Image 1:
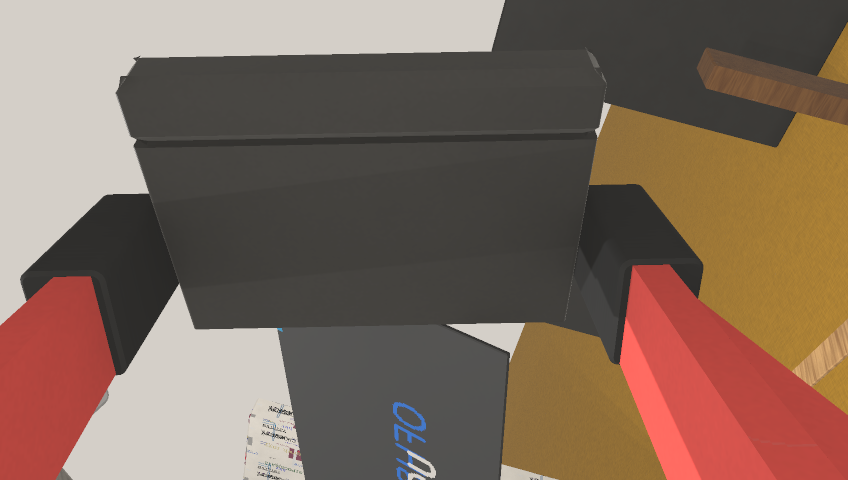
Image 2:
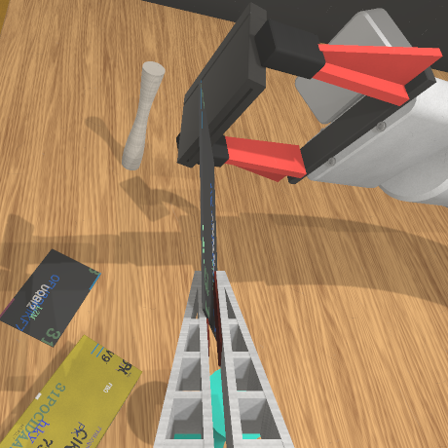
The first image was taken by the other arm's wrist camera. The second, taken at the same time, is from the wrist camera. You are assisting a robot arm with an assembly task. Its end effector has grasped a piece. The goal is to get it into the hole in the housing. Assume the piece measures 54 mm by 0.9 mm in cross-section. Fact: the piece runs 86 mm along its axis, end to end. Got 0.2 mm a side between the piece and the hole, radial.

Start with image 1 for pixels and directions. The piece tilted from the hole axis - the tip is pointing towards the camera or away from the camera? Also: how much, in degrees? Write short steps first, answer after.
Tip at [373, 293]
50 mm back along its center line: [386, 471]
If it were straight, that would be at [386, 452]
The difference has a component of 19.4 px towards the camera
At about 4.04 px/mm, that's 19.4 / 4.04 = 4.8 mm
Its tail end leans asin(4.8 / 50) = 6° that way, so its tip points away from the camera
Final answer: away, 6°
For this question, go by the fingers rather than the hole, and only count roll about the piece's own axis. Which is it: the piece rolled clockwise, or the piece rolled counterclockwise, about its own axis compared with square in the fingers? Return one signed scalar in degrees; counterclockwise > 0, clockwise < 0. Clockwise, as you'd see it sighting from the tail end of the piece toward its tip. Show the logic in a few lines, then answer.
Across its tip, its midline runs from [268, 247] to [501, 350]
Square in the fingers, that would run from [255, 258] to [511, 335]
So it's rolled about 9° counterclockwise
Final answer: 9
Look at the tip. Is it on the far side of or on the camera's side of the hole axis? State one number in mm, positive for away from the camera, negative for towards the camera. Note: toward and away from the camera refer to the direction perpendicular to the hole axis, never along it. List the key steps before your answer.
Image 1: tip at [373, 293], hole at [380, 307]
Image 2: tip at [207, 126], hole at [215, 129]
Let g be the gap along the axis, d the offset away from image 1's camera, and s the offset to the right in image 1
s ≈ -1.0 mm
In image 1 it looks -2.5 mm out along the axis: 0.69 g - 0.72 d = -2.5
In image 2 it looks -3.7 mm across the axis (right is positive): -0.84 d - 0.54 s = -3.7
Solving: g = 1.6 mm, d = 5.0 mm
Final answer: 5.0
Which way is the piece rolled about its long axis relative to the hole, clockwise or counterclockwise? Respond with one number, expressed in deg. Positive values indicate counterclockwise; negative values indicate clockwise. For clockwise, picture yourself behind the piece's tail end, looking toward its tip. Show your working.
Across its tip, its midline runs from [268, 247] to [501, 350]
Matched to the hole, that would run from [228, 297] to [518, 290]
So it's rolled about 35° counterclockwise
Final answer: 35
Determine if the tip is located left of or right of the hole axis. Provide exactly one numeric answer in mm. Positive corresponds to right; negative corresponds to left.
-1.0
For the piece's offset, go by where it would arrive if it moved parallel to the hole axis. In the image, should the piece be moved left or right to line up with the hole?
Right
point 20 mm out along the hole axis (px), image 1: [386, 381]
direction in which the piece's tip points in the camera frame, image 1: [-0.02, -0.82, -0.58]
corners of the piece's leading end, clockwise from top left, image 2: [198, 82], [201, 82], [213, 160], [211, 160]
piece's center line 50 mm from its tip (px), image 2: [209, 234]
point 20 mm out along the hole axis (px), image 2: [213, 167]
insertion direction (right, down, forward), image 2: [0.08, -0.89, 0.44]
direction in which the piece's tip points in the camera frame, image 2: [0.00, -0.92, 0.40]
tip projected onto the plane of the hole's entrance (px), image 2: [207, 123]
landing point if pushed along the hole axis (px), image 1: [373, 286]
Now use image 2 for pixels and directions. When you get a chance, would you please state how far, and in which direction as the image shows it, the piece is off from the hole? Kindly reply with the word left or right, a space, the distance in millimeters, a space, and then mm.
left 3.8 mm
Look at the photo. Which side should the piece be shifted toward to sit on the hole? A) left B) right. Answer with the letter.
B
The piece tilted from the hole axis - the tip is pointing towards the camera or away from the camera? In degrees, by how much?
towards, 3°
